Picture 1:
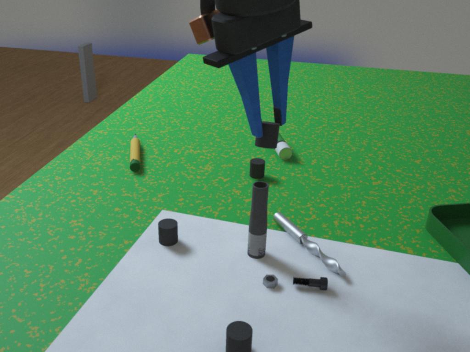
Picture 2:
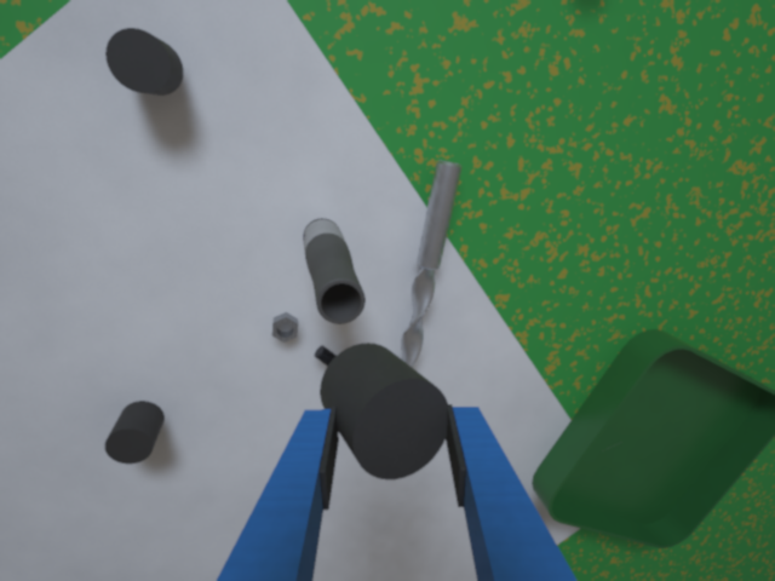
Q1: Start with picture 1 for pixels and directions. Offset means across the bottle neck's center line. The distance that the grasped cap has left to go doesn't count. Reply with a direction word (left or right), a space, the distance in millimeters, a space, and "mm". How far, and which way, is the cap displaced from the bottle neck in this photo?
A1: right 2 mm

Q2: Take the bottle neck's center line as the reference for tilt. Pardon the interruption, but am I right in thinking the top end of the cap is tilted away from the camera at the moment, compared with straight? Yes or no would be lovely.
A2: Yes

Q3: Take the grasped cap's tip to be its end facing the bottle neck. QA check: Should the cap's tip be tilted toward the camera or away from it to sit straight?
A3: The tip should be tilted 15° away from the camera.

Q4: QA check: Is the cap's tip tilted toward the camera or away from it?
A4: The tip is tilted 15° toward the camera.

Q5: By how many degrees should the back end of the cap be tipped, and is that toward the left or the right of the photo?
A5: 3°, toward the left.

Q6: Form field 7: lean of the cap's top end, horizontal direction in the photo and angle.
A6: Right, 3°

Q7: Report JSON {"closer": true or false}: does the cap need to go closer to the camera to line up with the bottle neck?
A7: {"closer": false}
